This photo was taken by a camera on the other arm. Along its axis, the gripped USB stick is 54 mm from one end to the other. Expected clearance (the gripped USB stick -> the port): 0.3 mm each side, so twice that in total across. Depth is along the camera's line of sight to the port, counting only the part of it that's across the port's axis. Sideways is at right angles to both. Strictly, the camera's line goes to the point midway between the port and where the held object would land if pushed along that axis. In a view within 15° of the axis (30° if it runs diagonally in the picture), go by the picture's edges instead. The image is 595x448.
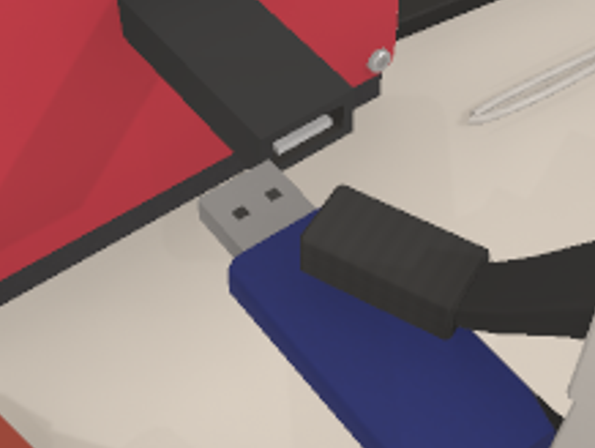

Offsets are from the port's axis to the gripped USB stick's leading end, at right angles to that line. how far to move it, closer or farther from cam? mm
farther, 7.0 mm

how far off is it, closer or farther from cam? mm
closer, 7.0 mm

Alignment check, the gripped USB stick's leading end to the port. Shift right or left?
right

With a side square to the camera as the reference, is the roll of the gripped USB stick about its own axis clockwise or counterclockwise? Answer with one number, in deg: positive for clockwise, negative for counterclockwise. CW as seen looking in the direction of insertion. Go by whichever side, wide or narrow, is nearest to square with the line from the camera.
+24

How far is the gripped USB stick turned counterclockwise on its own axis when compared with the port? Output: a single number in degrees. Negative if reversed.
0

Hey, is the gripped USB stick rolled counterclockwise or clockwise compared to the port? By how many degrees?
0°
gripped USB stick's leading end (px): (233, 188)
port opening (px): (308, 136)
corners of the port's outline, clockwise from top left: (272, 143), (343, 104), (342, 128), (273, 167)
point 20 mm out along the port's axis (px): (398, 223)
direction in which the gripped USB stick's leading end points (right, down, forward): [-0.59, -0.62, 0.51]
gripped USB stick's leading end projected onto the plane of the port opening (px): (225, 178)
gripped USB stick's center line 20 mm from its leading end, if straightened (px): (322, 284)
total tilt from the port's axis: 1°
